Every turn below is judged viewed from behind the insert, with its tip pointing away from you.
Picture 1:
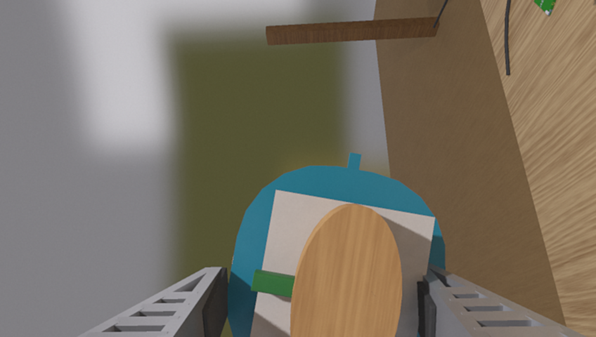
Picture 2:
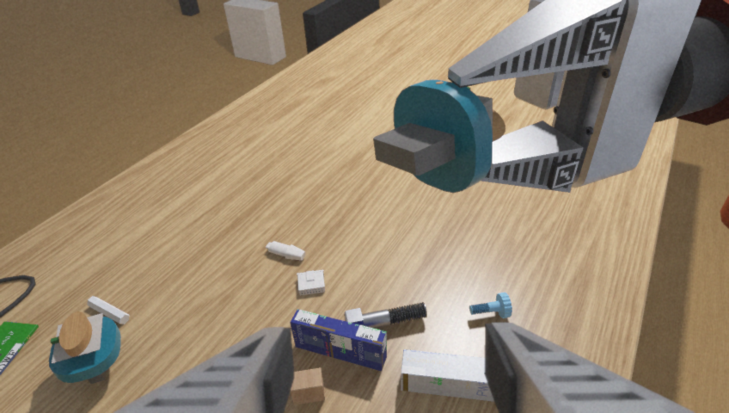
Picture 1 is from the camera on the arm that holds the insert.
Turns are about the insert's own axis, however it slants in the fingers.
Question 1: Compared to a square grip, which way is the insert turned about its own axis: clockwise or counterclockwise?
Clockwise
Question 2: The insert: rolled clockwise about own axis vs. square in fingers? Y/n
Yes
